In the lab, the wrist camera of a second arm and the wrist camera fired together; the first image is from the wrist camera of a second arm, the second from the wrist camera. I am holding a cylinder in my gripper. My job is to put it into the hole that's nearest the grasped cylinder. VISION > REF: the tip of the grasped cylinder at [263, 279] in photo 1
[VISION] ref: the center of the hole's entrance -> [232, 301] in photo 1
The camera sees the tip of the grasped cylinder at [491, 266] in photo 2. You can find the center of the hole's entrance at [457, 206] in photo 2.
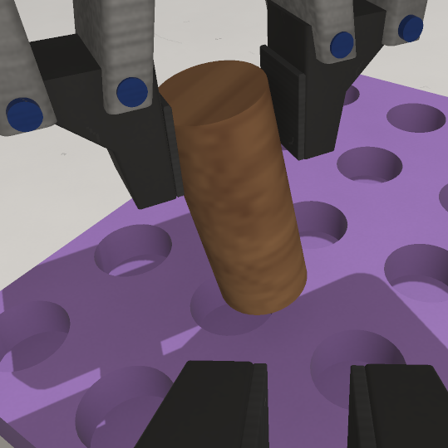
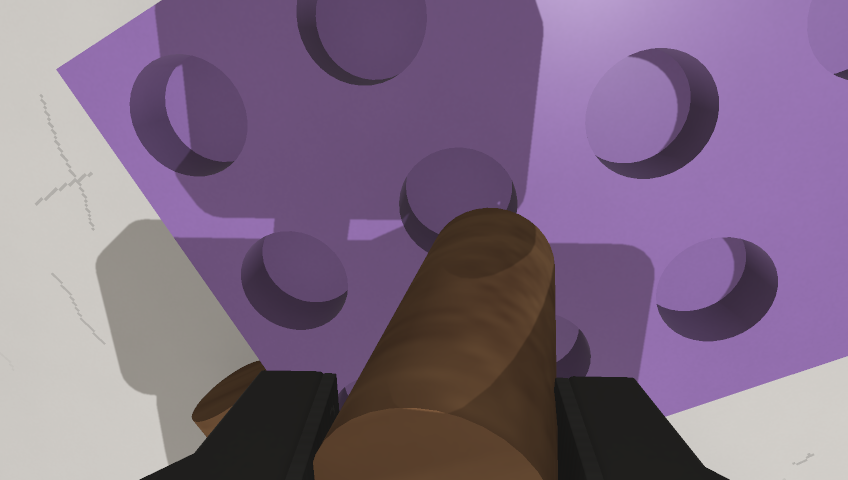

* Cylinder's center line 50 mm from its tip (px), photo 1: [214, 112]
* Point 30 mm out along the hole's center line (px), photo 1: [221, 217]
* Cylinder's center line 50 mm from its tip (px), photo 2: [438, 472]
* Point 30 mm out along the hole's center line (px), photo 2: [454, 267]
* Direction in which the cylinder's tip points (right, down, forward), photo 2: [0.22, -0.35, 0.91]
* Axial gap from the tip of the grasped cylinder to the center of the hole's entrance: 0.012 m
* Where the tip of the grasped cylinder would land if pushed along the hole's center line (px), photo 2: [488, 242]
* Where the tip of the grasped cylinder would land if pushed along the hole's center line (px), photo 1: [266, 311]
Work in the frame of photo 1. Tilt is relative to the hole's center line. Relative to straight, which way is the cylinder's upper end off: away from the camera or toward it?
Its upper end is off toward the camera.
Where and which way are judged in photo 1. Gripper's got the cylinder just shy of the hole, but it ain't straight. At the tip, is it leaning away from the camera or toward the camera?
Away
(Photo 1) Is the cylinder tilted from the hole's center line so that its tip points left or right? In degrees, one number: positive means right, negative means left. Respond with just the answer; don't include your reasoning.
+8
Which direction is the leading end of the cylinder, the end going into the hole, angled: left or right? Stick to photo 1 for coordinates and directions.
right
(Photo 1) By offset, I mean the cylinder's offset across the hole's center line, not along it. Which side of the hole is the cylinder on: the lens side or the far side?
the lens side
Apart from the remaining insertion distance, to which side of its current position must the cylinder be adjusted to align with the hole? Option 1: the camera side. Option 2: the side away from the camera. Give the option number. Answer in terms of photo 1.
2
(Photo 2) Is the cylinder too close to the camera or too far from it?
Too far
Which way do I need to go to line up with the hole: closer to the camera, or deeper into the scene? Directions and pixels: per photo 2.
Closer to the camera.
